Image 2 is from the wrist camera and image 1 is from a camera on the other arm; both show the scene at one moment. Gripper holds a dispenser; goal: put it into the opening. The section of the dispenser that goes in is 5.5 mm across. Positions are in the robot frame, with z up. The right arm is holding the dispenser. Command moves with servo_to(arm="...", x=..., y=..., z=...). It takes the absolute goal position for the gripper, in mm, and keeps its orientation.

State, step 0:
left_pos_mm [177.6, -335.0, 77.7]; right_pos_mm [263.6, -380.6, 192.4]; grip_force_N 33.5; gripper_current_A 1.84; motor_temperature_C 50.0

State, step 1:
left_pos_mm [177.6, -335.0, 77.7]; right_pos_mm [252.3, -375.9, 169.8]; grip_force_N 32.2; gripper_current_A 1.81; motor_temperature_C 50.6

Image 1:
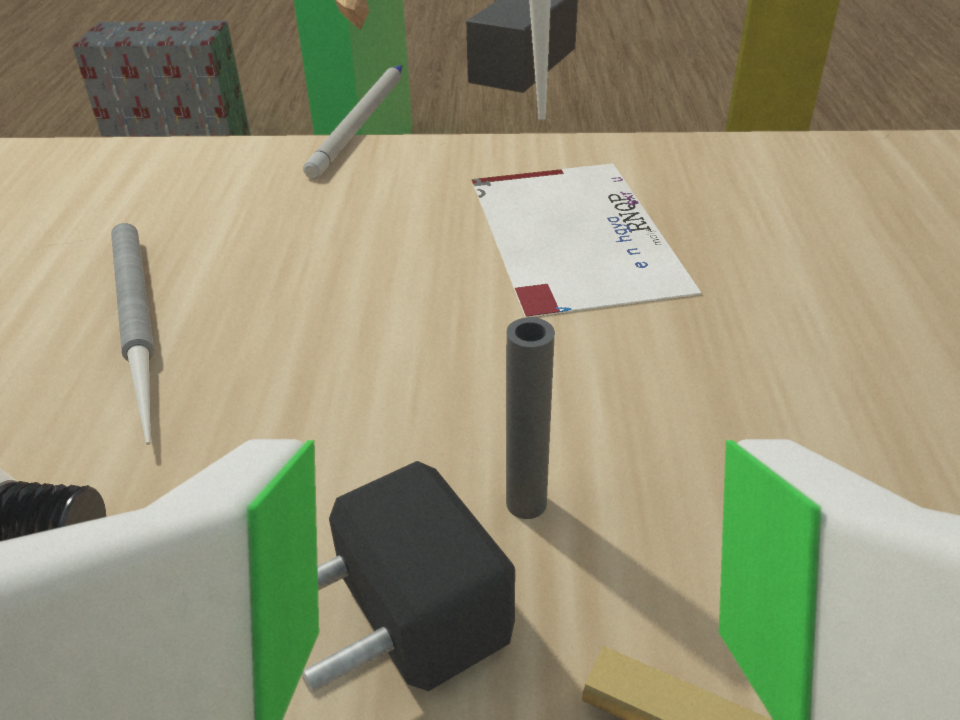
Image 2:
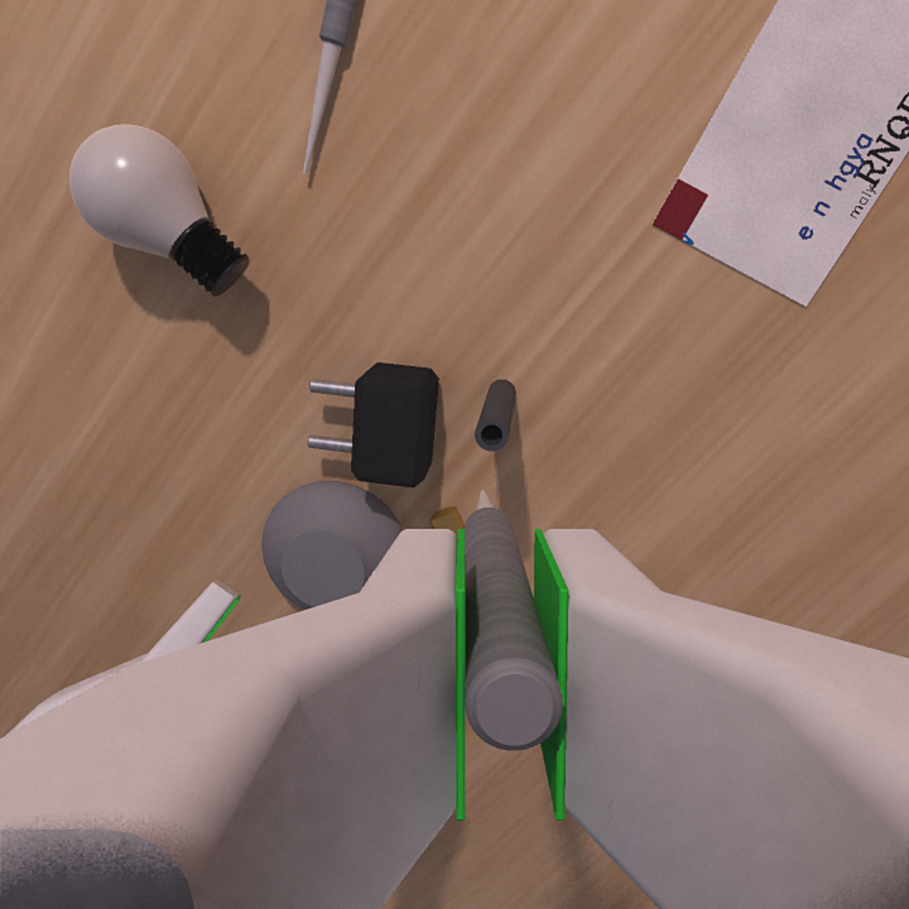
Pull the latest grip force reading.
32.2 N
